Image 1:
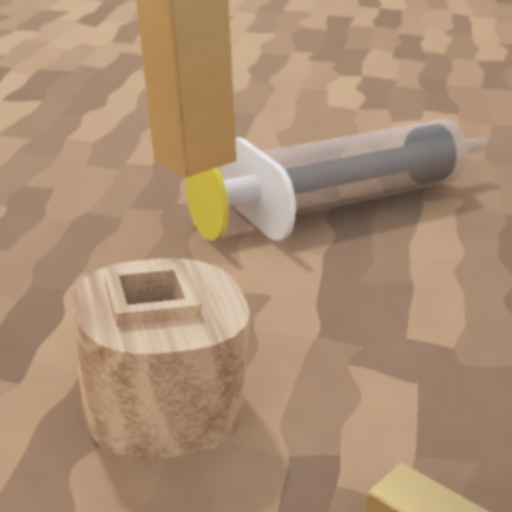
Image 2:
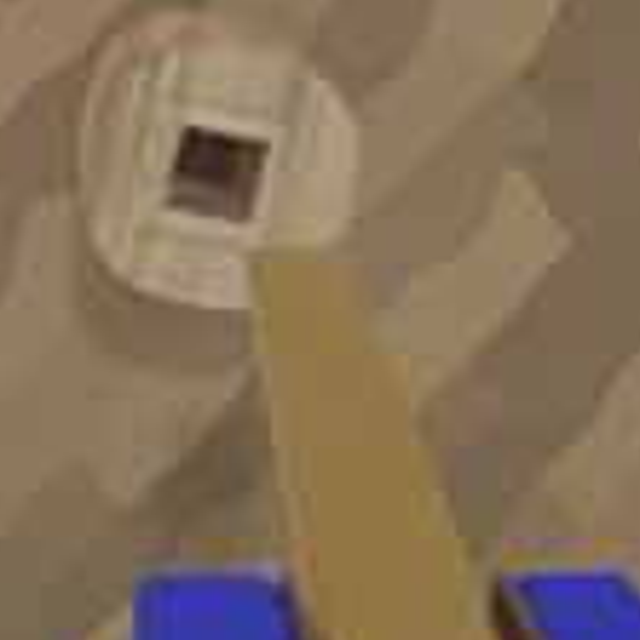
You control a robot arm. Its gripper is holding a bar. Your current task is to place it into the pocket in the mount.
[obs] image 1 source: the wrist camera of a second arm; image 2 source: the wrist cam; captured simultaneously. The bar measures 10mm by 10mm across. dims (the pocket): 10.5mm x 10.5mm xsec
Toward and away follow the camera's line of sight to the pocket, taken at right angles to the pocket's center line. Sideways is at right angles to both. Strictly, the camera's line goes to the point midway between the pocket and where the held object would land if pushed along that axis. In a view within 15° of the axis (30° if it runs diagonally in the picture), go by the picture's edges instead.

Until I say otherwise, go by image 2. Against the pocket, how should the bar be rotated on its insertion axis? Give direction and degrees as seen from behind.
Clockwise 20°

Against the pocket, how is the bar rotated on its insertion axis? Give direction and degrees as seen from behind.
Anticlockwise 20°

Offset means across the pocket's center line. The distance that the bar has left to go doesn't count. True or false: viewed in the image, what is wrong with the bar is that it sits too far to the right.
True

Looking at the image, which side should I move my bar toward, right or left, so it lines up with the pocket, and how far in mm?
Left, 2.6 mm

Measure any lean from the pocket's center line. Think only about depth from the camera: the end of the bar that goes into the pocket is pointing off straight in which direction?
Away from the camera

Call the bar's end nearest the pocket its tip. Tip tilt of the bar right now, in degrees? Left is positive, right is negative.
-3°

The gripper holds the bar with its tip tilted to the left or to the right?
The tip is tilted to the right.

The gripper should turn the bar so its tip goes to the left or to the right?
So the tip goes to the left.

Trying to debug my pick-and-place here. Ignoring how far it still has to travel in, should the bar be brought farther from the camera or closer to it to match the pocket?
Closer
